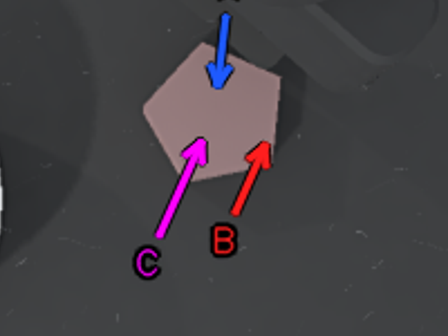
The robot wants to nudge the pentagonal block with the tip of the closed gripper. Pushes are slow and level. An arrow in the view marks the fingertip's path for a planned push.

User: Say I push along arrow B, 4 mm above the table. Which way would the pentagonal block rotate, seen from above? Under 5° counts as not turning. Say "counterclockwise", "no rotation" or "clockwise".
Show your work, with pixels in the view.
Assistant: The push goes from [235, 212] to [265, 145].
In the view, it goes mostly up.
The center of mass is at [214, 116].
The push's line passes right of the center of mass.
Pushing up, right of the center of mass, turns it counterclockwise.
Answer: counterclockwise
